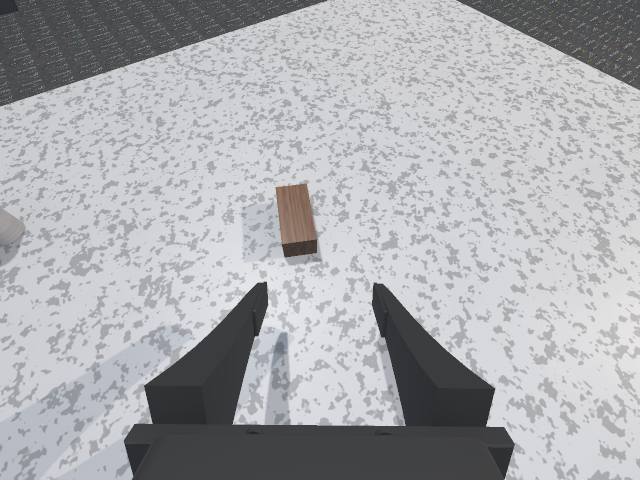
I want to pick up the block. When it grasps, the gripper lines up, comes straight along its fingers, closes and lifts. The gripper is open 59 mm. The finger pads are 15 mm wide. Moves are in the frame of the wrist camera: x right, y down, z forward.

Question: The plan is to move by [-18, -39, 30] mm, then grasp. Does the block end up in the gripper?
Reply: No

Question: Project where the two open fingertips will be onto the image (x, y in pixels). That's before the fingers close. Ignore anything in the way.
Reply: [248, 225] and [337, 226]

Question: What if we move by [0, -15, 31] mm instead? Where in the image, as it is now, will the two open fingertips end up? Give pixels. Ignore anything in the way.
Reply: [275, 262] and [364, 262]

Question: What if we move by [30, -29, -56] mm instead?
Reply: [321, 241] and [476, 242]

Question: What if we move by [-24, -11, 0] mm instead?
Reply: [225, 273] and [330, 274]

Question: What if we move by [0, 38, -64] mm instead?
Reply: [237, 428] and [402, 430]
